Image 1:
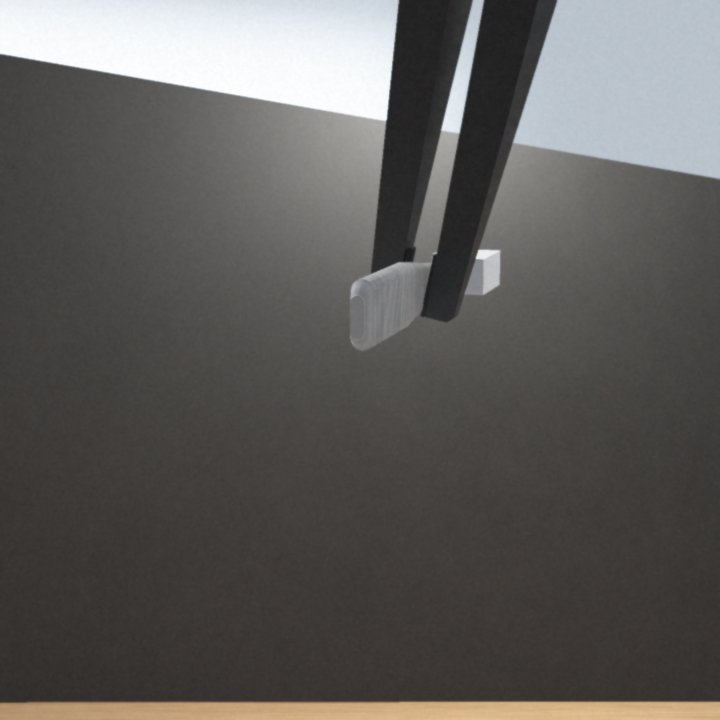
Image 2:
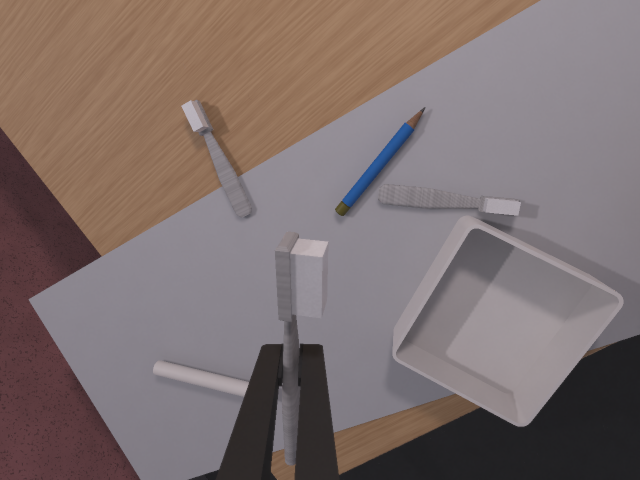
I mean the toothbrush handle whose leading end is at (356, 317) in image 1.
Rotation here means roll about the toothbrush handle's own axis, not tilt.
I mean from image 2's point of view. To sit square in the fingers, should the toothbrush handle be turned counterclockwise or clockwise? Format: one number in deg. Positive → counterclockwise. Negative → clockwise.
11
